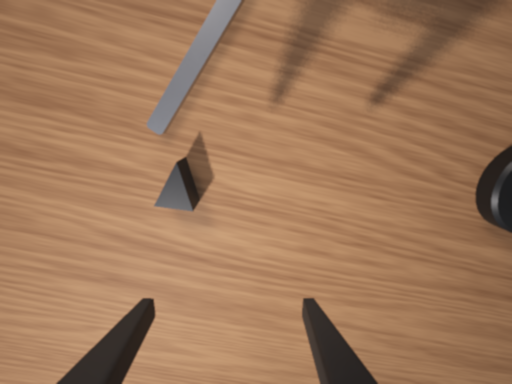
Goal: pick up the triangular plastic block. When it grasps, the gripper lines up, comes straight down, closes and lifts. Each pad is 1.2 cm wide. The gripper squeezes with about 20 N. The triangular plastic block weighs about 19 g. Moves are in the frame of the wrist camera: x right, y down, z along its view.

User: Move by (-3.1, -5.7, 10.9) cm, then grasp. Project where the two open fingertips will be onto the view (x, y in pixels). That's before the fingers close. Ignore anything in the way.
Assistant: (170, 189) and (247, 190)

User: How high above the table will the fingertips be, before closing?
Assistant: 1.0 cm

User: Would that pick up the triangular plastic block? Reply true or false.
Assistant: false

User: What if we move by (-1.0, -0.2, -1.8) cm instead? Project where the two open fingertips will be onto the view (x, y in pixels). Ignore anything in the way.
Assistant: (113, 322) and (287, 321)

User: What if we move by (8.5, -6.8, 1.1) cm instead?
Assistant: (326, 166) and (459, 167)

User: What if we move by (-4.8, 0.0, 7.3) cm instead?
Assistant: (132, 263) and (224, 263)

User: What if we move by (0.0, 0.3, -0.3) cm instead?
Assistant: (152, 316) and (303, 315)

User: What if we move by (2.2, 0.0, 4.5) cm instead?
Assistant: (216, 275) and (323, 275)

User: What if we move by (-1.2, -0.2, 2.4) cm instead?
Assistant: (152, 284) and (274, 284)

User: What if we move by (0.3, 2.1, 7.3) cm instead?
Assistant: (197, 290) and (288, 290)
